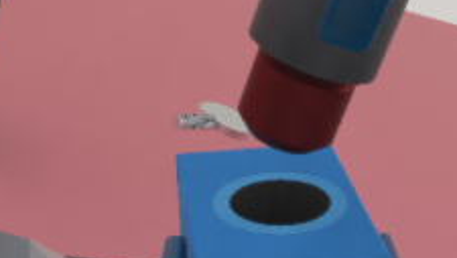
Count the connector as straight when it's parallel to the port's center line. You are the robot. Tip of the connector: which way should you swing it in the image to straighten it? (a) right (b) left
a
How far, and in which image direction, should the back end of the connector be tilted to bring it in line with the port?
20° to the left
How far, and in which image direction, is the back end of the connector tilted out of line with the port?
20° to the right
